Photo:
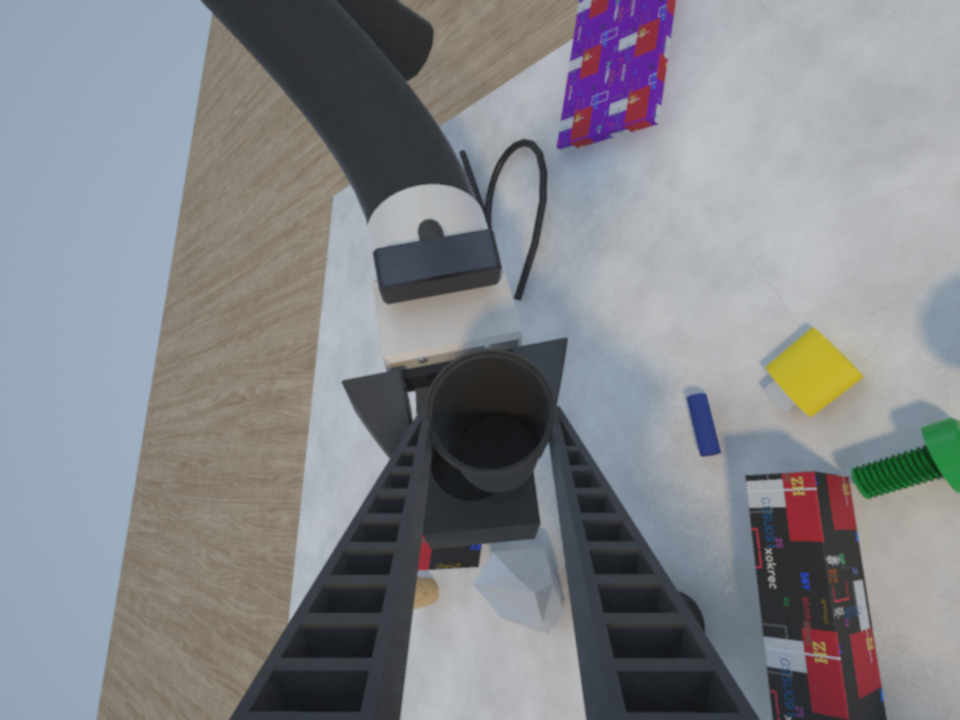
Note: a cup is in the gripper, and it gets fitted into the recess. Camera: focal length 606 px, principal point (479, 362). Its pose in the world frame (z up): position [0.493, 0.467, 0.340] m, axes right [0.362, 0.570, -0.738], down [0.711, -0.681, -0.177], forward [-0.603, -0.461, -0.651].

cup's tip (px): (497, 452)
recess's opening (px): (471, 459)
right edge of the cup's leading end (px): (537, 450)
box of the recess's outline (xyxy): [429, 419, 513, 500]
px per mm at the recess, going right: 2.2
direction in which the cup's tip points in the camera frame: [0.08, 0.39, 0.92]
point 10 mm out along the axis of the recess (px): (470, 452)
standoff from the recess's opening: 7.9 mm
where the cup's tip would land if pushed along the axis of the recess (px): (497, 457)
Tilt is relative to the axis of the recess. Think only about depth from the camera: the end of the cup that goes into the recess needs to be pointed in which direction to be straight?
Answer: Toward the camera
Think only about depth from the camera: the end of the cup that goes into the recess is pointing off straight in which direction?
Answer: Away from the camera
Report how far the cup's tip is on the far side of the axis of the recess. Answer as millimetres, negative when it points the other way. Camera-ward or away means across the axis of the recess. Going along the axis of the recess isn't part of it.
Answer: 0.1
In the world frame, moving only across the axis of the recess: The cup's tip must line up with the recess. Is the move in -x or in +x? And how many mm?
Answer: -x, 3.8 mm
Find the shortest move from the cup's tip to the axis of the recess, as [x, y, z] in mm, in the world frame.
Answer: [-3.8, -7.0, 8.5]
